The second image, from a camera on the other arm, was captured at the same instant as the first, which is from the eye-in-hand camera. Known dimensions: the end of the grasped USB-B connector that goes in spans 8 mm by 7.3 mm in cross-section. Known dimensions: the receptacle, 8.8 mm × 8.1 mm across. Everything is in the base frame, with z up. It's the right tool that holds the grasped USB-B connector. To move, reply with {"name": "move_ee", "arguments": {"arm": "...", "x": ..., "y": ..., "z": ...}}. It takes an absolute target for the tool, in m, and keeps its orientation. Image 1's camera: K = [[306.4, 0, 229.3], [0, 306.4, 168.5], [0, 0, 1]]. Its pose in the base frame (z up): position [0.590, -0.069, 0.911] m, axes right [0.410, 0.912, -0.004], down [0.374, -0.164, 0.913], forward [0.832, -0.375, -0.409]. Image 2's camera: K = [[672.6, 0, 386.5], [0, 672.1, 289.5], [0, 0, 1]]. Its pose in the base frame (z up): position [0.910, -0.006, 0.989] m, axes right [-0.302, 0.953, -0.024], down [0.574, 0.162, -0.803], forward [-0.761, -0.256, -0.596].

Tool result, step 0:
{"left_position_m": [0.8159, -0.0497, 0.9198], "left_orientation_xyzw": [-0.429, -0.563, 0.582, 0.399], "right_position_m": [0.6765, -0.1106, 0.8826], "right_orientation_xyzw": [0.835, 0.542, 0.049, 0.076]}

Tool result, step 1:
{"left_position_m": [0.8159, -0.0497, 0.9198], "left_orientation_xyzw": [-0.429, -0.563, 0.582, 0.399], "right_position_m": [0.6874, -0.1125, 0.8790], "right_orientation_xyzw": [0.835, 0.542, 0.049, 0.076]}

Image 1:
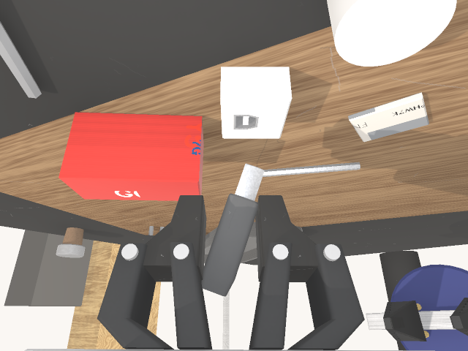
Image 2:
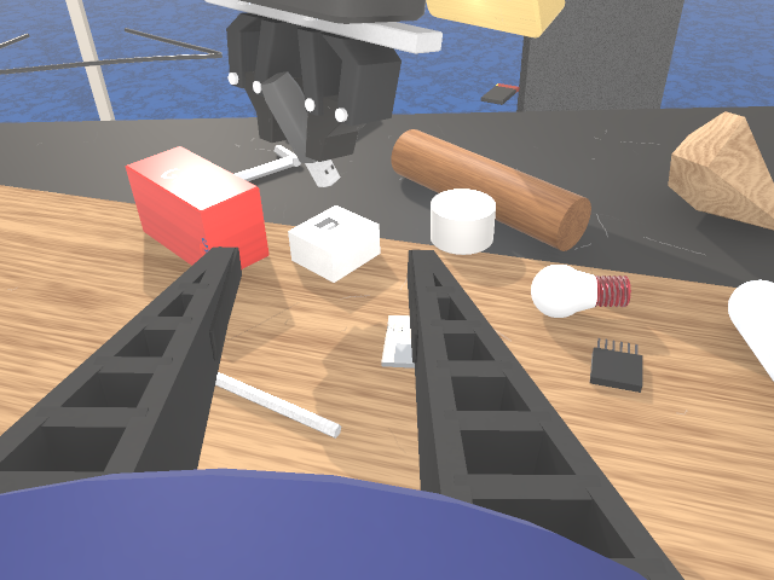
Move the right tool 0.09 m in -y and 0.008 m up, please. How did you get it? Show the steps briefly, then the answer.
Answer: Now at [0.6874, -0.1125, 0.8790]
Move by [0.0000, -0.0900, 0.0080]
x: 0.6874 + 0.0000 = 0.6874
y: -0.1125 - 0.0900 = -0.2025
z: 0.8790 + 0.0080 = 0.8870
Answer: {"name": "move_ee", "arguments": {"arm": "right", "x": 0.6874, "y": -0.2025, "z": 0.8870}}
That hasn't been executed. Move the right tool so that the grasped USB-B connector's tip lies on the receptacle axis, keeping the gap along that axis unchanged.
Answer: {"name": "move_ee", "arguments": {"arm": "right", "x": 0.6869, "y": -0.1155, "z": 0.8790}}
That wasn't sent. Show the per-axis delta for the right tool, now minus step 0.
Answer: [0.0109, -0.0019, -0.0036]
